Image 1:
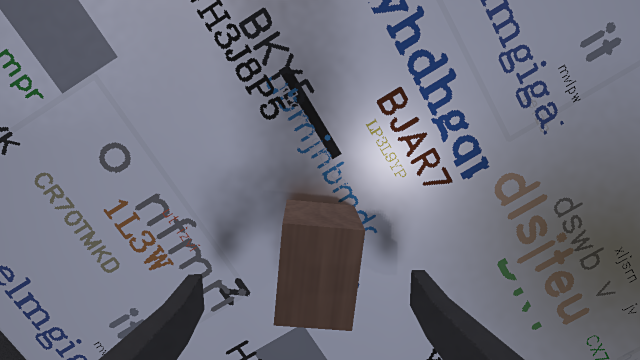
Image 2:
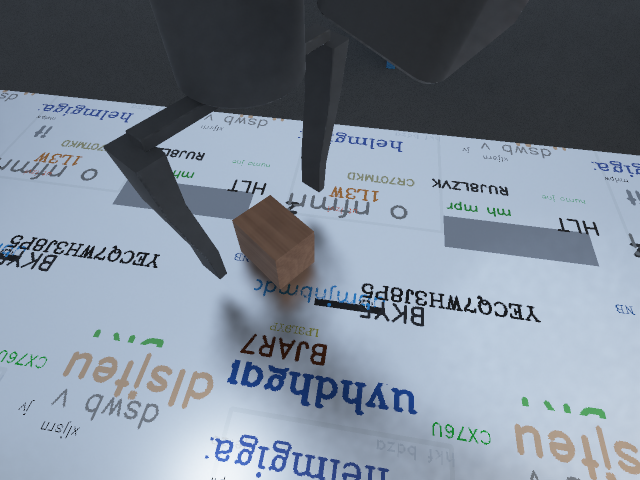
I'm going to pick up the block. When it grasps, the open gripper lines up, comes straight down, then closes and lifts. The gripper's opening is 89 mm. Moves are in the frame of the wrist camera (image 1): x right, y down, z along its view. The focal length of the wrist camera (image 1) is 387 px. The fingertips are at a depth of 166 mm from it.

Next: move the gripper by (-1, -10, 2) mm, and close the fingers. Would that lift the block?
Yes
